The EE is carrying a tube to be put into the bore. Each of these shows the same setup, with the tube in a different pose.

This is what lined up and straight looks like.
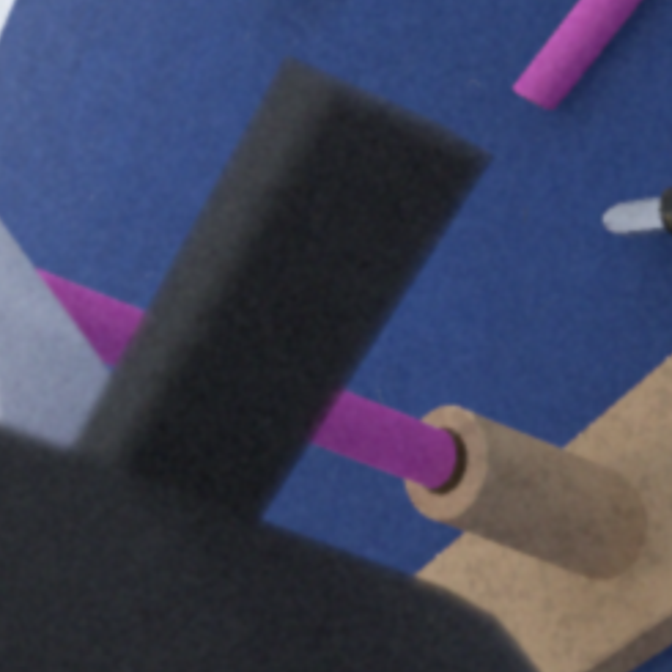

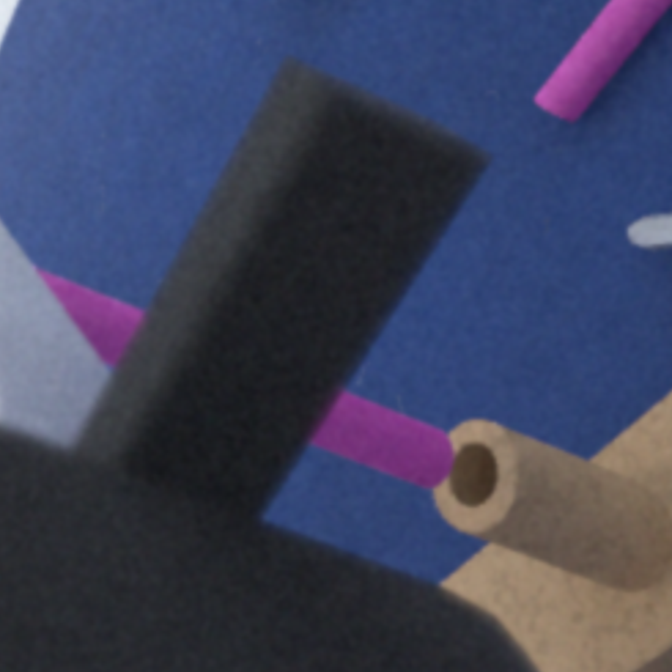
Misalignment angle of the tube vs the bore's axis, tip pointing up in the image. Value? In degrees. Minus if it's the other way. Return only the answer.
-0.1

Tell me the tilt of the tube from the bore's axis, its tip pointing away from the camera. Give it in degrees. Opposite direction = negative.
0.2

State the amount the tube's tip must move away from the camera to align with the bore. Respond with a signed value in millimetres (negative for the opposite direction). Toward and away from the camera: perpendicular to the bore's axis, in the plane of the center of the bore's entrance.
0.3
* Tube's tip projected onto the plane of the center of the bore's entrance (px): (472, 474)

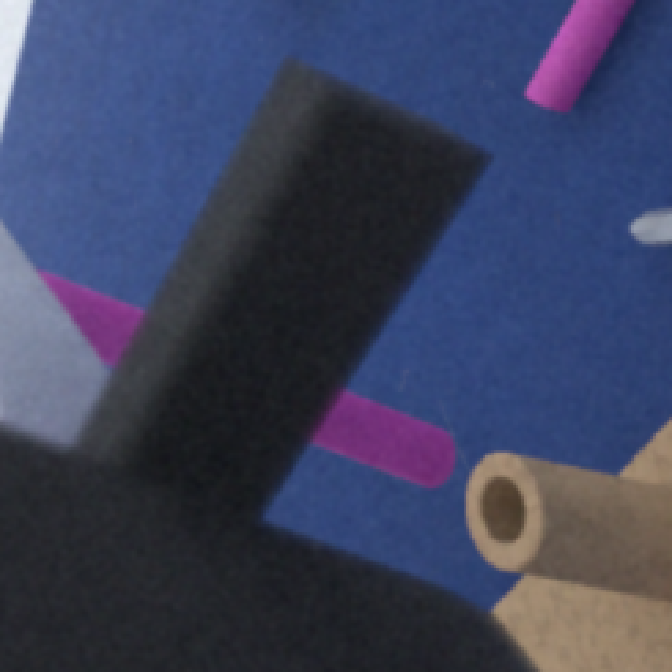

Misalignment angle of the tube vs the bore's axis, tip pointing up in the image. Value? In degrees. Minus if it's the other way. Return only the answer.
-8.4

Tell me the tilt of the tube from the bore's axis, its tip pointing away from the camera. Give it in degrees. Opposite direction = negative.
5.1

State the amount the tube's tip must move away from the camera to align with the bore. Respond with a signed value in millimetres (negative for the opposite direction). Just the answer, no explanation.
3.3
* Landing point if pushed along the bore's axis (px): (515, 474)

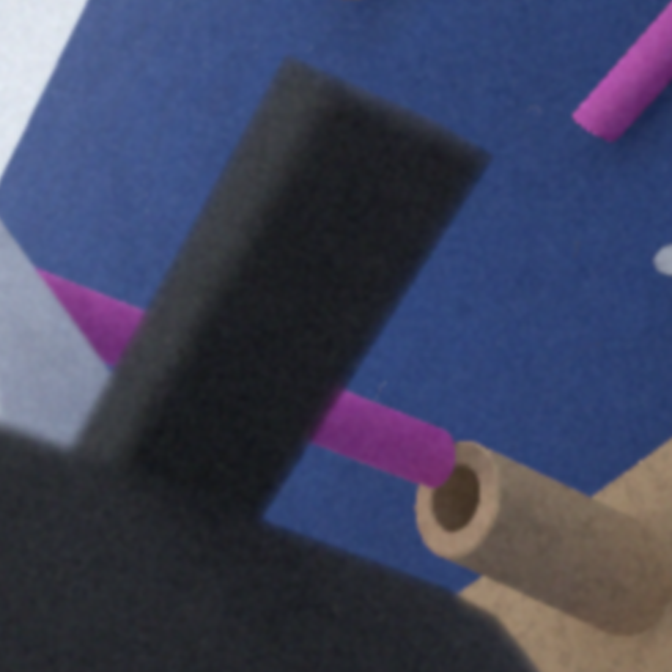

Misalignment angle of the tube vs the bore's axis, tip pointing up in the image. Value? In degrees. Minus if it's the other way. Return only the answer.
3.5

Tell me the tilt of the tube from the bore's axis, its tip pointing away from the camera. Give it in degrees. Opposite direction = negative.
3.7

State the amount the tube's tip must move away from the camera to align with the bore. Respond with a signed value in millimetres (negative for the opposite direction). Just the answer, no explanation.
-4.3
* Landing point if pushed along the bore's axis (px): (447, 464)

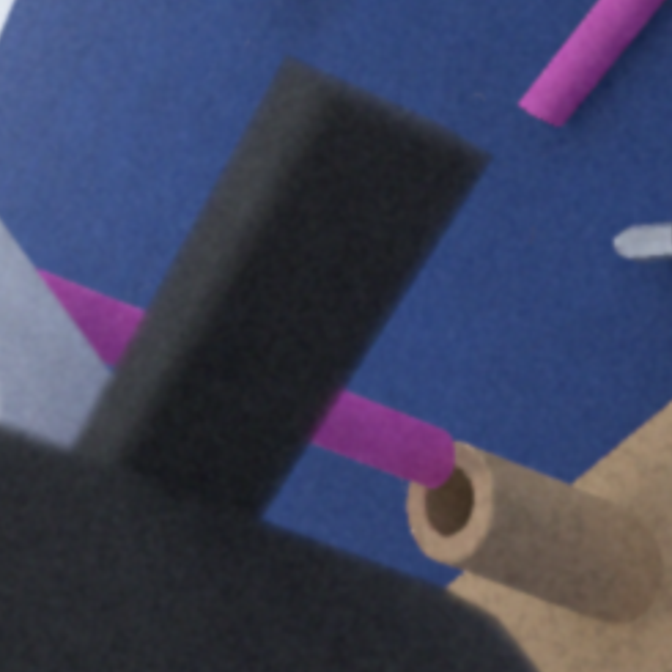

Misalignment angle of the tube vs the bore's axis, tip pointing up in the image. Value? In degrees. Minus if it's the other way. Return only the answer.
0.0

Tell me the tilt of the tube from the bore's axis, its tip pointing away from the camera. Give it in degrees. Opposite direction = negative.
0.0

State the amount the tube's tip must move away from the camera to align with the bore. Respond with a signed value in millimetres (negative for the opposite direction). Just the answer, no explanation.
-5.3
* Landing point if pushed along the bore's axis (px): (434, 458)

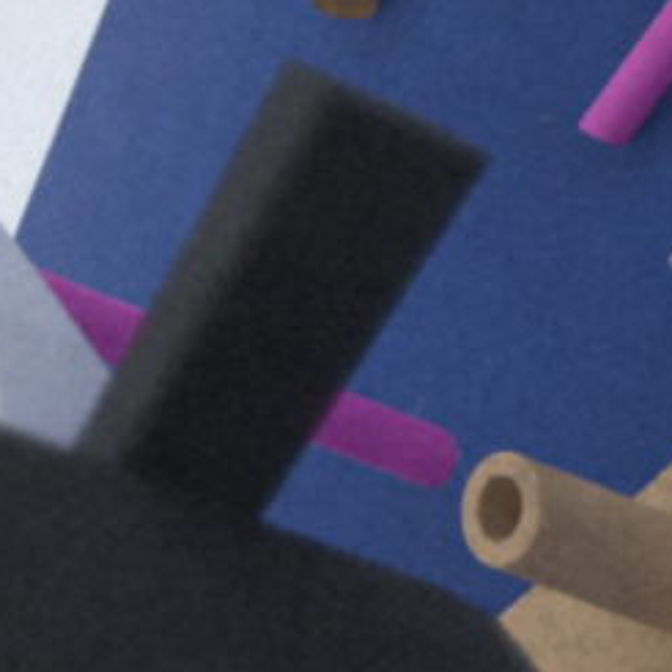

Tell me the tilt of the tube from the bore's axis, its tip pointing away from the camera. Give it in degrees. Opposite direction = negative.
6.2
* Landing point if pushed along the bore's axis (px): (505, 485)

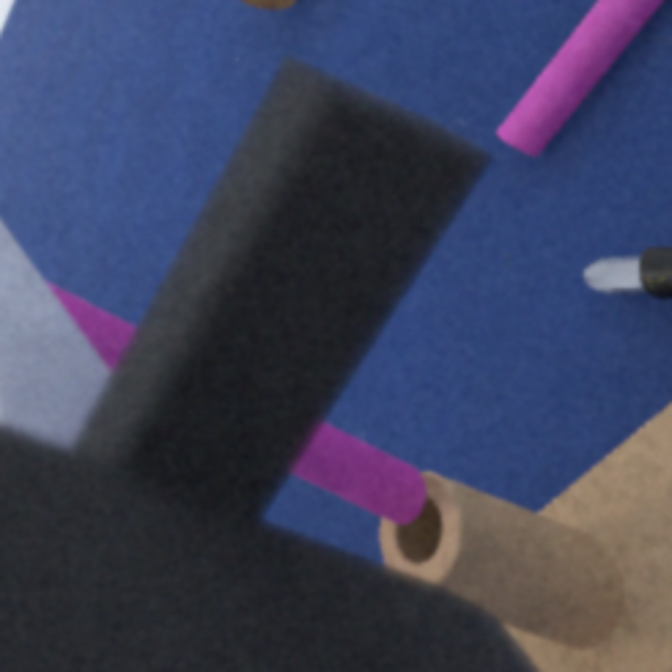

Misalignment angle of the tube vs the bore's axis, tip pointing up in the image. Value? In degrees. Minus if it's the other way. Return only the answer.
-4.8

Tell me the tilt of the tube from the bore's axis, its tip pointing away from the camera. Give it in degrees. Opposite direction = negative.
2.9

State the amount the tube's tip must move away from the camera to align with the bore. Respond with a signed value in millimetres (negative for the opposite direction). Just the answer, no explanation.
-3.2
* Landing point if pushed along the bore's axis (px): (410, 497)

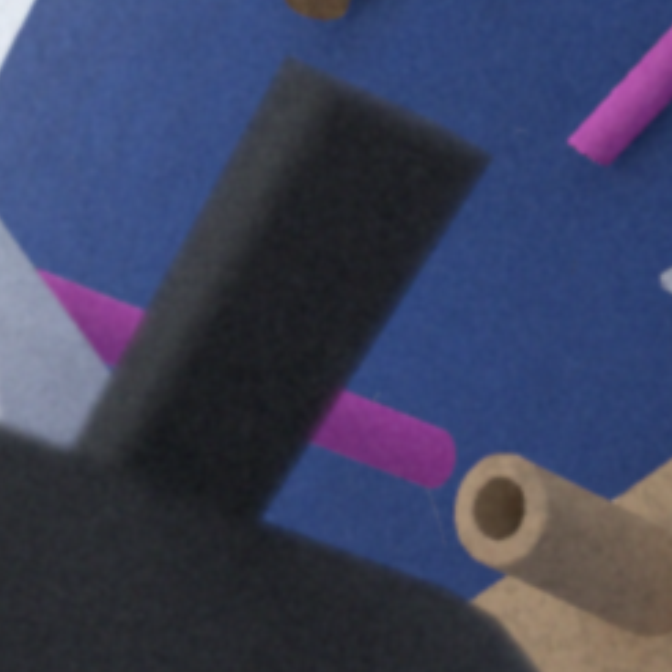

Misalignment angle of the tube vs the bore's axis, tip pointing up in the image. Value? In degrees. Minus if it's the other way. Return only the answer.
4.2

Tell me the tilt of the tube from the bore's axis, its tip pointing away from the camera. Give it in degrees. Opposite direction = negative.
-0.5
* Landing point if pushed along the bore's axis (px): (503, 492)
